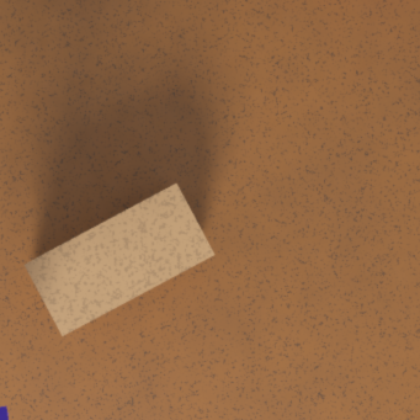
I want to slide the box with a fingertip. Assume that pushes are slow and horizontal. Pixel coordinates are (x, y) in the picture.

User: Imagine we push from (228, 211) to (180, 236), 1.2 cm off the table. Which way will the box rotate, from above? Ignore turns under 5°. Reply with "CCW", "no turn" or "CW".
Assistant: no turn
